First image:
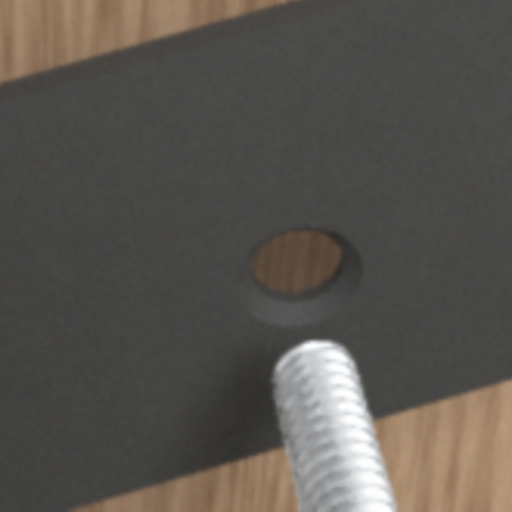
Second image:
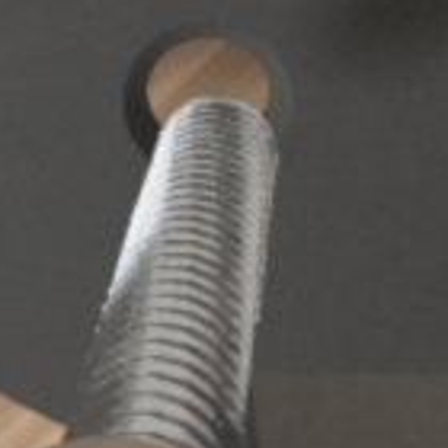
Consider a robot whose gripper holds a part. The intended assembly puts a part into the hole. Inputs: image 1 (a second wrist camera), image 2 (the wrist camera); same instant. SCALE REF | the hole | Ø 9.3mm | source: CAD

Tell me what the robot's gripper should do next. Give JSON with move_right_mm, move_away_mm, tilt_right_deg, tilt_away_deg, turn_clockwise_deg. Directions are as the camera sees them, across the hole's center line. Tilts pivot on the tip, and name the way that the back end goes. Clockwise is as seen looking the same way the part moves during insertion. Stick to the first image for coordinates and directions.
{"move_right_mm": 0.3, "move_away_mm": -1.0, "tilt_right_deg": -4, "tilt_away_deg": 3, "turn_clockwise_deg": 0}
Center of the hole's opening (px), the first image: (299, 277)
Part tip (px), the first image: (312, 372)
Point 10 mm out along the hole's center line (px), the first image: (312, 355)
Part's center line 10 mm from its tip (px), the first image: (334, 457)
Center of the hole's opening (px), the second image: (207, 103)
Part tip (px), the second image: (218, 148)
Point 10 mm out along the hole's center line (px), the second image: (207, 151)
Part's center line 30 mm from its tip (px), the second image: (170, 366)
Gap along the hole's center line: 11.0 mm
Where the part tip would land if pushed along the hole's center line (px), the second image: (218, 95)
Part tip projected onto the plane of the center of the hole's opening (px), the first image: (298, 285)
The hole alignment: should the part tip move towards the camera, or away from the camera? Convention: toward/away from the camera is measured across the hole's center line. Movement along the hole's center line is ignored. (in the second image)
Away
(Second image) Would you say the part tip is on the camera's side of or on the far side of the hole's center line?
Camera's side
